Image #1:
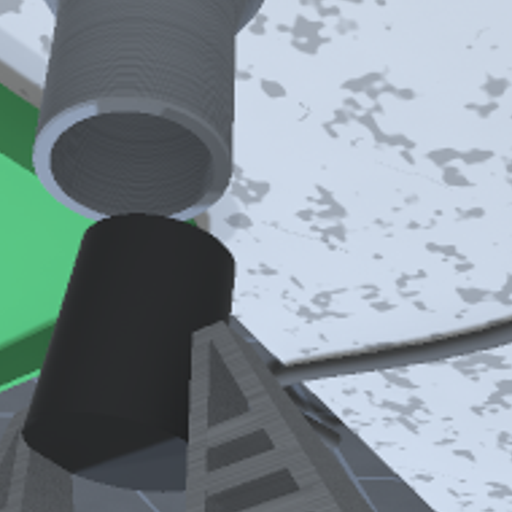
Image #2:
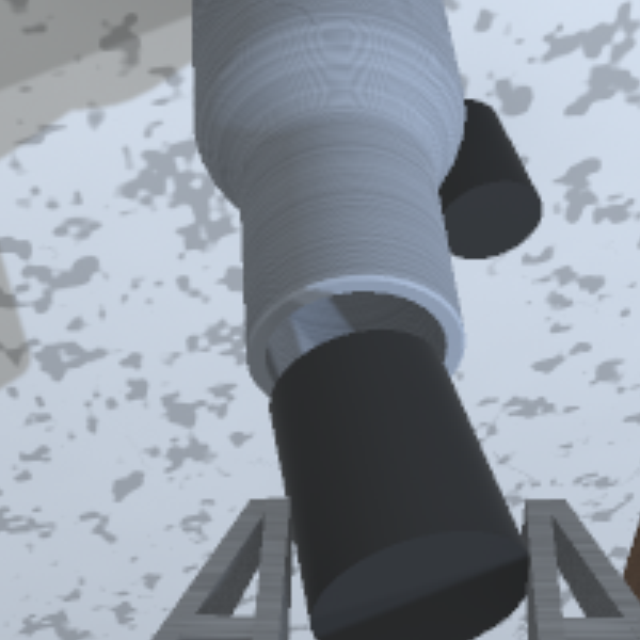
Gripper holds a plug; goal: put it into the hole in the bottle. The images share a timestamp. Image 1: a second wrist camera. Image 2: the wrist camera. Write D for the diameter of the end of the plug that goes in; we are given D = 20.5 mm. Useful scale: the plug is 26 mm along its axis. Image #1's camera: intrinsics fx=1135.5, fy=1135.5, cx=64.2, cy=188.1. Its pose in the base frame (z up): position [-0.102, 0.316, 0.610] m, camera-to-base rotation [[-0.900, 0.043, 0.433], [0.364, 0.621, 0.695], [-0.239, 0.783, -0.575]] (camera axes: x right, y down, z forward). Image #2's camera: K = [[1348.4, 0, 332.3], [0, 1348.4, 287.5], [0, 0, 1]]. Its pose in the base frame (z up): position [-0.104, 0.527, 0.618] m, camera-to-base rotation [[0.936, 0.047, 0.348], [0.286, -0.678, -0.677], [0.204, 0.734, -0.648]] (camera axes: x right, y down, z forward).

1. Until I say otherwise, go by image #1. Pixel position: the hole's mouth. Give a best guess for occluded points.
[131, 168]

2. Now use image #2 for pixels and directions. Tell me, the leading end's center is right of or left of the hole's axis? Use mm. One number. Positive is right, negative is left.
0

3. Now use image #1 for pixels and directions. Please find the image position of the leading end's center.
[157, 257]

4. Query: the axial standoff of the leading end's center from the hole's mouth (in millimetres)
10

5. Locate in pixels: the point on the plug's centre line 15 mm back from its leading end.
[134, 366]

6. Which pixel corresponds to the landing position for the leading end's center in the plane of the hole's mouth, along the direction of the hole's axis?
[162, 192]

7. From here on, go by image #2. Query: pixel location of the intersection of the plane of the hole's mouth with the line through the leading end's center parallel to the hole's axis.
[350, 320]

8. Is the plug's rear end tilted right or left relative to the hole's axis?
Right

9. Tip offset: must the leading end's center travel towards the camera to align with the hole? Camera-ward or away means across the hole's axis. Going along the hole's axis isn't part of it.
No

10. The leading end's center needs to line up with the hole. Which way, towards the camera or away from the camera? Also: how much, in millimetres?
6 mm away

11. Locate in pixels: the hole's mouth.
[356, 354]

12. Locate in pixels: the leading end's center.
[358, 392]

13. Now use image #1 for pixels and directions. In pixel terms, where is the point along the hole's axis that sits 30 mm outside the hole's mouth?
[110, 374]

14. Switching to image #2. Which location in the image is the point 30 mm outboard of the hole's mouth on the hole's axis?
[382, 581]

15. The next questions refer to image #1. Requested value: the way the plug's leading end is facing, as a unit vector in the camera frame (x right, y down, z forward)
[0.22, -0.81, 0.54]

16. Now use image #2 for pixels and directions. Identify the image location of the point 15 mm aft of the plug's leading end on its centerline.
[393, 506]

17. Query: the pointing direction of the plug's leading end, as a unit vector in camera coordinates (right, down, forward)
[-0.22, -0.70, 0.68]
